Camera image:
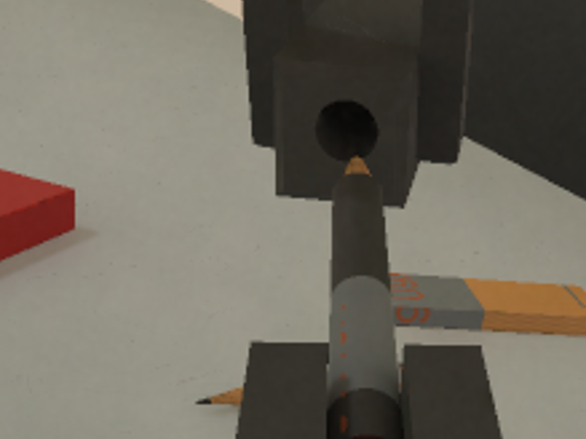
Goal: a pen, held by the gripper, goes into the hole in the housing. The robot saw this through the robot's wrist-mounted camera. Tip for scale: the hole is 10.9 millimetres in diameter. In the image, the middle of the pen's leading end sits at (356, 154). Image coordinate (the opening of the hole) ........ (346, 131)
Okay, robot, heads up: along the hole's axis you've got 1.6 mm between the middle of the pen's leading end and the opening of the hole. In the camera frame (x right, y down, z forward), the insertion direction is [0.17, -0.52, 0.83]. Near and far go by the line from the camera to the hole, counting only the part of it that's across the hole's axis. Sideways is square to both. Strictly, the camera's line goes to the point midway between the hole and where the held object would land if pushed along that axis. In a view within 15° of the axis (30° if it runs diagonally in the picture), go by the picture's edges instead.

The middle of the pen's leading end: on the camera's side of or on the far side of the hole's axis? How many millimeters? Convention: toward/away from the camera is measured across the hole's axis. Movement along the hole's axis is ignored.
far side, 2.1 mm

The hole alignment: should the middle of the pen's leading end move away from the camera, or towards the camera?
towards

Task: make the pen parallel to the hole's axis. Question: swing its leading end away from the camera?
no

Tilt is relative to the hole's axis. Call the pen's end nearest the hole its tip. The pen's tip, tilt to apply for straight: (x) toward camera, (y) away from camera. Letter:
x

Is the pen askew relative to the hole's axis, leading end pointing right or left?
left

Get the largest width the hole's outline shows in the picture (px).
65 px

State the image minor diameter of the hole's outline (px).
60 px

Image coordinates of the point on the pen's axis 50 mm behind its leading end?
(360, 294)

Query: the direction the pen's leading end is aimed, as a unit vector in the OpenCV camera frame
[-0.02, -0.52, 0.85]

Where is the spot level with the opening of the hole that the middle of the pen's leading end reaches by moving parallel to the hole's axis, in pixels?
(357, 150)

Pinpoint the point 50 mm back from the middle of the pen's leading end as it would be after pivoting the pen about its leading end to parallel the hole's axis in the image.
(287, 296)

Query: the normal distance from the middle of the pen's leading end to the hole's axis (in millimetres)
3.8 mm
